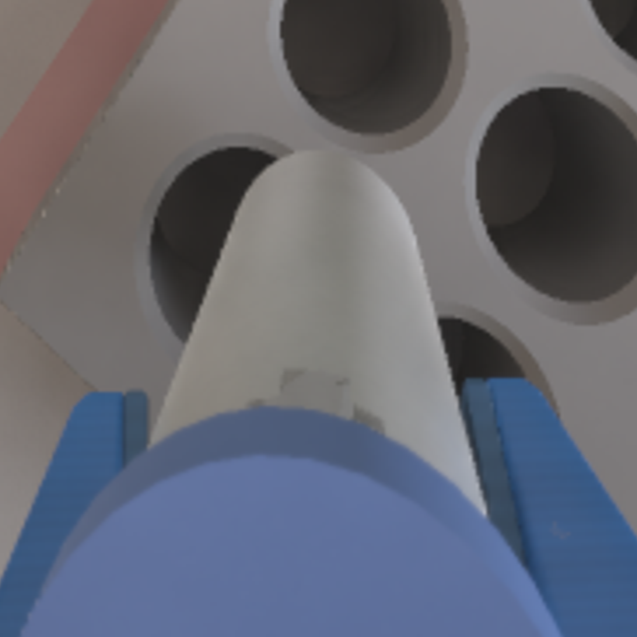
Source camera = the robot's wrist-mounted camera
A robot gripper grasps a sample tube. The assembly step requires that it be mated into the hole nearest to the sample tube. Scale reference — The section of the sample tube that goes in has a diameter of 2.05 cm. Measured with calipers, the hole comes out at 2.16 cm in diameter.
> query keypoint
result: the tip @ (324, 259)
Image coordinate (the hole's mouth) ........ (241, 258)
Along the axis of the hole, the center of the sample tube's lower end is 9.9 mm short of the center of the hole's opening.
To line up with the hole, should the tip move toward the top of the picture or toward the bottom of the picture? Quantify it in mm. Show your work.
Tip at (324, 259), hole at (241, 258)
Gap along the axis ≈ 9.9 mm
Pushed straight in, it lands at (314, 238)
Its miss has a component of 19.7 px toward the top of the picture
Scale that way ≈ 10.47 px/mm
Offset = 19.7 / 10.47 = 1.9 mm
Answer: 1.9 mm down
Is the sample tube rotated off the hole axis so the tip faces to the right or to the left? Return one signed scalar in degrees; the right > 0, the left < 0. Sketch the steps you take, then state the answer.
Tip at (324, 259)
50 mm back along its center line: (316, 427)
If it were straight, that would be at (407, 427)
The difference has a component of 90.6 px to the left
At about 14.02 px/mm, that's 90.6 / 14.02 = 6.5 mm
Its tail end leans asin(6.5 / 50) = 7° that way, so its tip points to the right
Answer: 7
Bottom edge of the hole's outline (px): (244, 375)
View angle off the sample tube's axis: 11°
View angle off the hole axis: 11°
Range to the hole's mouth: 17.1 cm
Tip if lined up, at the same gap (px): (246, 280)
